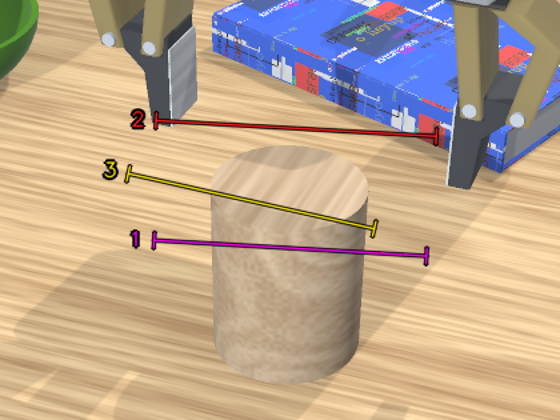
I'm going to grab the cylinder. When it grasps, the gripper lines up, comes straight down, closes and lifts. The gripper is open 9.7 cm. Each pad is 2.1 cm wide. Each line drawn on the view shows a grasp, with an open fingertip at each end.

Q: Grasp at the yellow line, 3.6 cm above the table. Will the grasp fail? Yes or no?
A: Yes
